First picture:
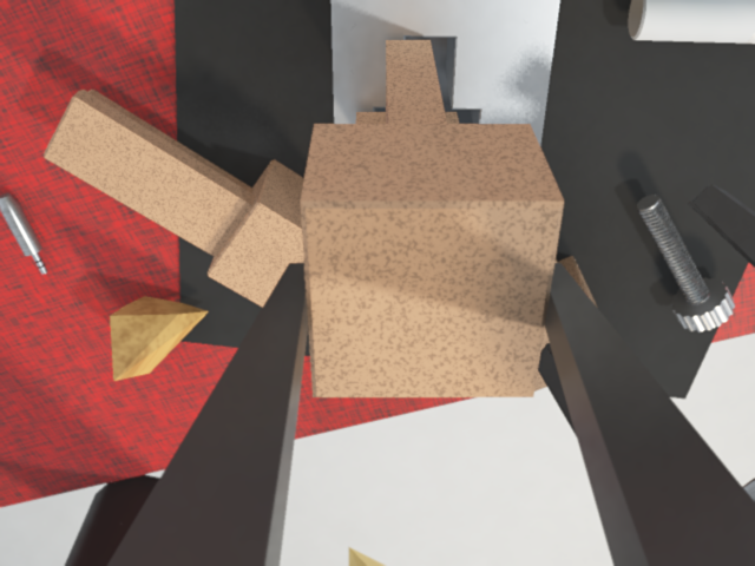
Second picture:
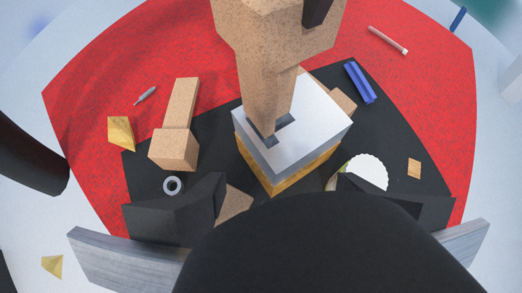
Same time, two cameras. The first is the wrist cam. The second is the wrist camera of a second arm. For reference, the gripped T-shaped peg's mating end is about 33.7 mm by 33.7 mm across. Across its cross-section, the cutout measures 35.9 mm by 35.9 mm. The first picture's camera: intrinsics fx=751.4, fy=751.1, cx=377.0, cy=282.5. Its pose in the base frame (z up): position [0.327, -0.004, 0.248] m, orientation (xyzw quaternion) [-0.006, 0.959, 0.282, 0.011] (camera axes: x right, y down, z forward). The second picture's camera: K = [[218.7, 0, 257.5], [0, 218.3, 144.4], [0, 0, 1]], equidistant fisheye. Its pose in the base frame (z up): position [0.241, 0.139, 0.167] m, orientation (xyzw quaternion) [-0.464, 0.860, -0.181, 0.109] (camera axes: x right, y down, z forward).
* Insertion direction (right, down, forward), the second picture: [0.02, 0.41, 0.91]
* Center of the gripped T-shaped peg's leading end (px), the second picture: [269, 115]
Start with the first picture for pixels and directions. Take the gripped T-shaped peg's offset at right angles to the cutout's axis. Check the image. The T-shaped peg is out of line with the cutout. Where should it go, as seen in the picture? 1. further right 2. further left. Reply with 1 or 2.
1
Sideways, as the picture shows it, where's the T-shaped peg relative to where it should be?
Too far left
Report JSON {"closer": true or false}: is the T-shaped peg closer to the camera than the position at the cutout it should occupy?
{"closer": true}
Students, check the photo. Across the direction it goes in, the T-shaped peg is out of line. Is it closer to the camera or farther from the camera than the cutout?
Closer
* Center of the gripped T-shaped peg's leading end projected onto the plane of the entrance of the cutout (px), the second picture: [269, 116]
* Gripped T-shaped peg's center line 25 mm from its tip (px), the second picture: [270, 99]
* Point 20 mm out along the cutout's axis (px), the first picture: [430, 112]
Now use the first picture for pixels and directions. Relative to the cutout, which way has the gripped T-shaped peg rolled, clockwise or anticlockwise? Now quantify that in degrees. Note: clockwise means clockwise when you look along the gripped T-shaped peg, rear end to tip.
0°
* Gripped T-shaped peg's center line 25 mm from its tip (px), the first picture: [409, 118]
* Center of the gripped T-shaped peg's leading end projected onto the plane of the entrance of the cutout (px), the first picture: [406, 88]
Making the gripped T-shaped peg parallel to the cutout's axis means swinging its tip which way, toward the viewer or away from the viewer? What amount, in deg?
1° away
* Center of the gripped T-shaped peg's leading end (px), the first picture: [406, 90]
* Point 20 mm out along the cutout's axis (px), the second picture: [274, 110]
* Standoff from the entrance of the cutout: 2.0 mm
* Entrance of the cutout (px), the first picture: [428, 91]
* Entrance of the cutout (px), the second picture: [273, 122]
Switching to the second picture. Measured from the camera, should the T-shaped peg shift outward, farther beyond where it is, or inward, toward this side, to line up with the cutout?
Inward
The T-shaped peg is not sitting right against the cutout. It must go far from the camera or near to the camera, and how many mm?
Near to the camera, by 6.3 mm.
